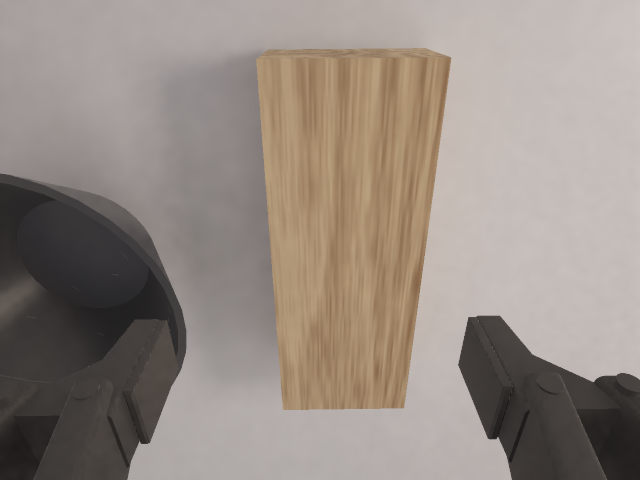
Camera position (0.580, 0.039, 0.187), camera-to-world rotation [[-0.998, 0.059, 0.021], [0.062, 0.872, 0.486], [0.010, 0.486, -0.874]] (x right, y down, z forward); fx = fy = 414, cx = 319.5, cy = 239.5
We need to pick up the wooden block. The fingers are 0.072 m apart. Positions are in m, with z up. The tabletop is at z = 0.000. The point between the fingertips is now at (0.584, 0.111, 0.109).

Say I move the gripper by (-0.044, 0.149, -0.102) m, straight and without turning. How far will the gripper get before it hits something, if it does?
About 0.130 m

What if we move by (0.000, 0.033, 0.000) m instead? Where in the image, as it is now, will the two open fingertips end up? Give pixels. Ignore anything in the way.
(200, 431) and (450, 427)

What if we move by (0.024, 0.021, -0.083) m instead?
(186, 251) and (346, 249)

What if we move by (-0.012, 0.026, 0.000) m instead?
(236, 412) and (494, 409)

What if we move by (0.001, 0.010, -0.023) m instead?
(198, 315) and (431, 312)
